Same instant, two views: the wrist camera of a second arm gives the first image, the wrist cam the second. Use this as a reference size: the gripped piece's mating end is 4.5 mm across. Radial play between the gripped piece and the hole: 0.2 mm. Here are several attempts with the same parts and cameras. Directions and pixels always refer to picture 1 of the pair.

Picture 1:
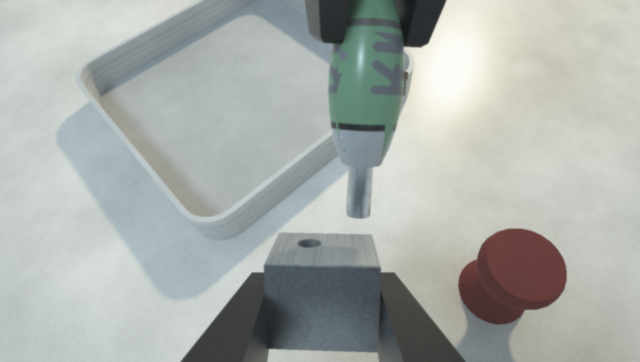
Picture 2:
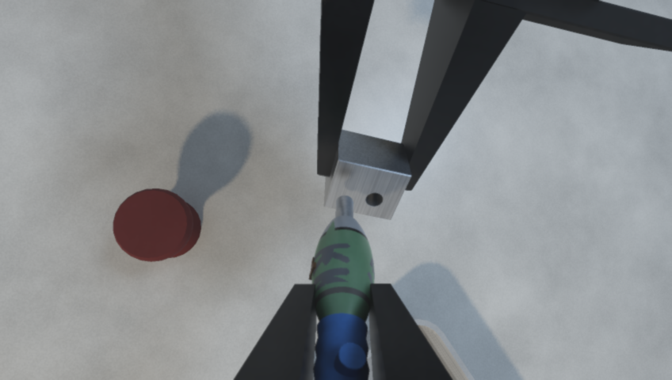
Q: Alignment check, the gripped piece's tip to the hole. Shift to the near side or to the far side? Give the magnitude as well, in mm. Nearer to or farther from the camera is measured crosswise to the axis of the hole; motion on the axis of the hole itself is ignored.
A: far side, 2.6 mm
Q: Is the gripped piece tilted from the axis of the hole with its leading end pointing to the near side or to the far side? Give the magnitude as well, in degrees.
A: far side, 2 degrees
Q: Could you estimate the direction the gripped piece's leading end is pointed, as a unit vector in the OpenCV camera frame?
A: [-0.03, 0.97, 0.23]

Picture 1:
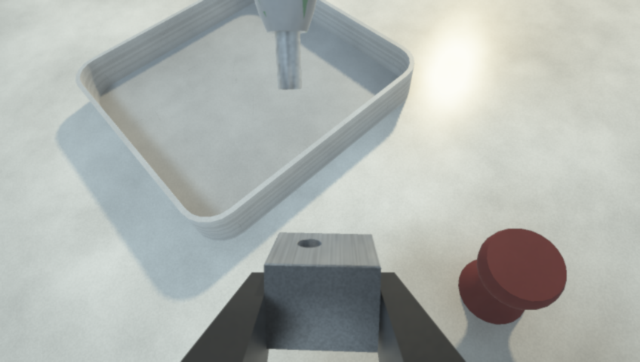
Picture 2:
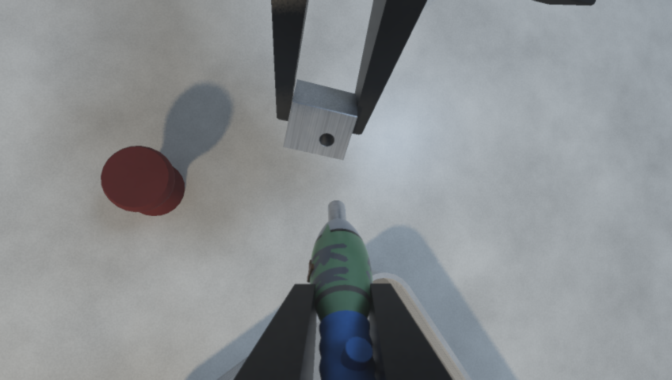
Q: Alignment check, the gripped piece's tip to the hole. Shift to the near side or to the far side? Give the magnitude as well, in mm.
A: near side, 1.8 mm
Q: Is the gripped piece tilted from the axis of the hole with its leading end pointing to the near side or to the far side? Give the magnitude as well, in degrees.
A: far side, 6 degrees
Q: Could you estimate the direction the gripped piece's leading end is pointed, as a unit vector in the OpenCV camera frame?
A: [0.02, 0.95, 0.30]

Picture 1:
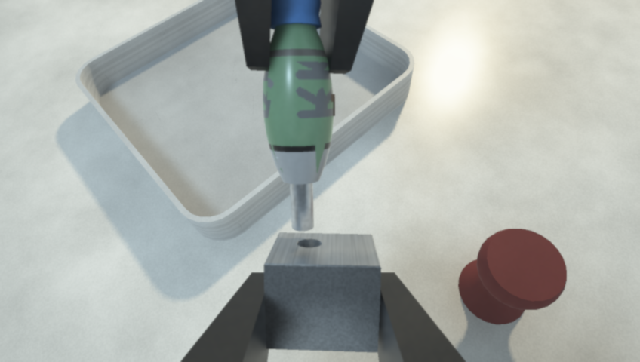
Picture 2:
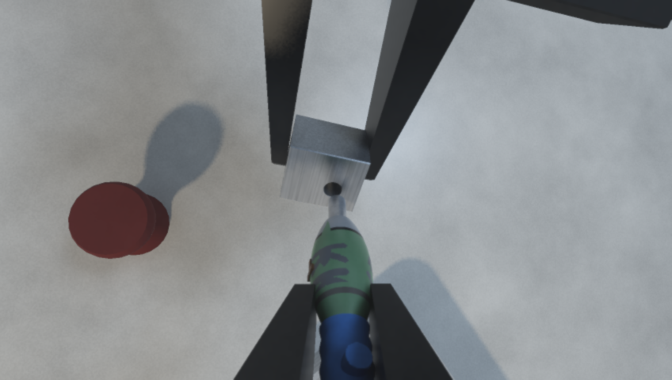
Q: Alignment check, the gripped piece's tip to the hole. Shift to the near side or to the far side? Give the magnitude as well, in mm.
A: near side, 1.5 mm
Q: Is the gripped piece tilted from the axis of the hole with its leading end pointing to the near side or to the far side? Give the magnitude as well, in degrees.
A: far side, 2 degrees
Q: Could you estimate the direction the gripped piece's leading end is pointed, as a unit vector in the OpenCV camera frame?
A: [0.02, 0.97, 0.24]

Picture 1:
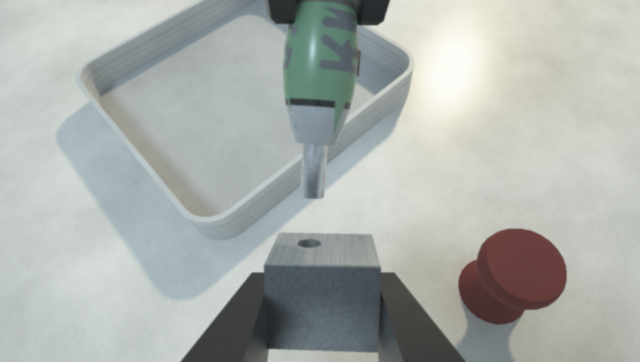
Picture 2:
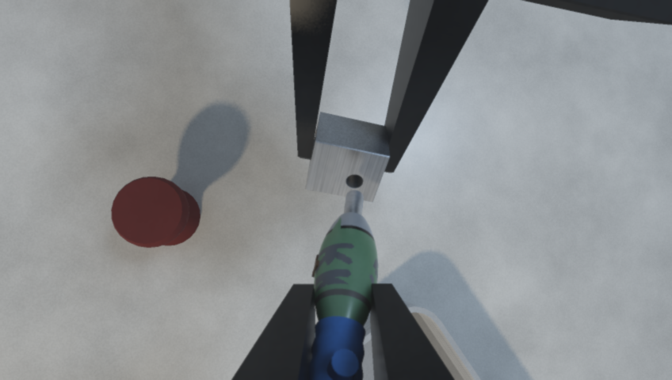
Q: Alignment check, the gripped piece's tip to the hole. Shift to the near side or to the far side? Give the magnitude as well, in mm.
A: far side, 3.0 mm
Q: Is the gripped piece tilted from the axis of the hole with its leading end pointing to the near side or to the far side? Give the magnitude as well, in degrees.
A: near side, 2 degrees
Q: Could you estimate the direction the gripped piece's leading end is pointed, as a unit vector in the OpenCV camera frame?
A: [-0.07, 0.98, 0.17]

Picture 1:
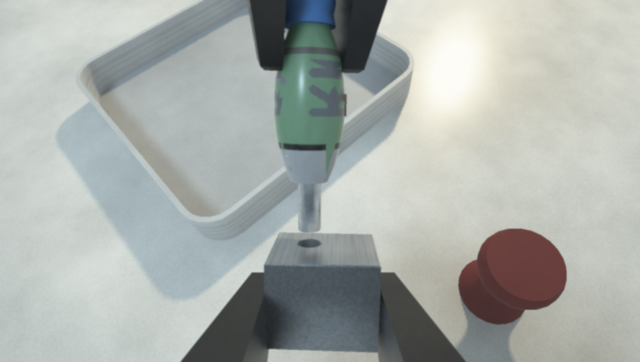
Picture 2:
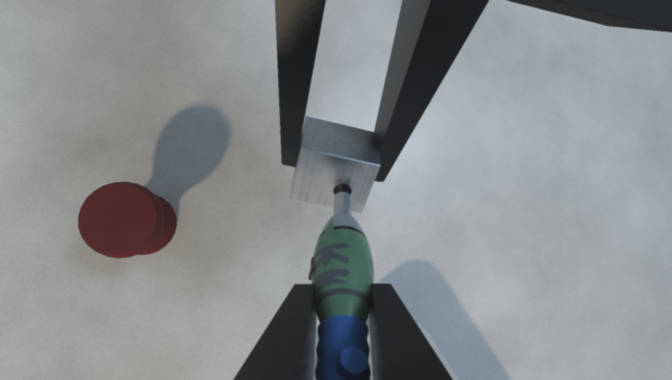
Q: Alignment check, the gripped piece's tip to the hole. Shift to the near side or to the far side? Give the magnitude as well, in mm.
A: 0.0 mm
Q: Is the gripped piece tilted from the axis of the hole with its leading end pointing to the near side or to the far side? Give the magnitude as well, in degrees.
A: 0 degrees
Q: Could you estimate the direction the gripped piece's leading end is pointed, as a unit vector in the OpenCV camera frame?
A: [-0.01, 0.98, 0.20]

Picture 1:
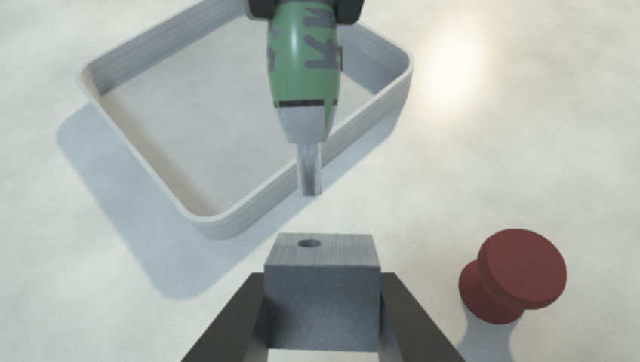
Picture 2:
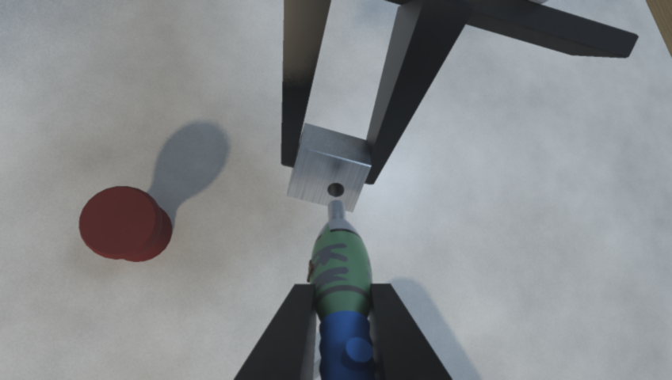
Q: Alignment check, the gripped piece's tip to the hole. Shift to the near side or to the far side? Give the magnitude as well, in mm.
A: far side, 1.5 mm
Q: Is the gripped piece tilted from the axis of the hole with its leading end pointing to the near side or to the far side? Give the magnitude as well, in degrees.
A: 0 degrees
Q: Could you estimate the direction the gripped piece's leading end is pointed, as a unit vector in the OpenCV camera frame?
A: [0.04, 0.98, 0.20]
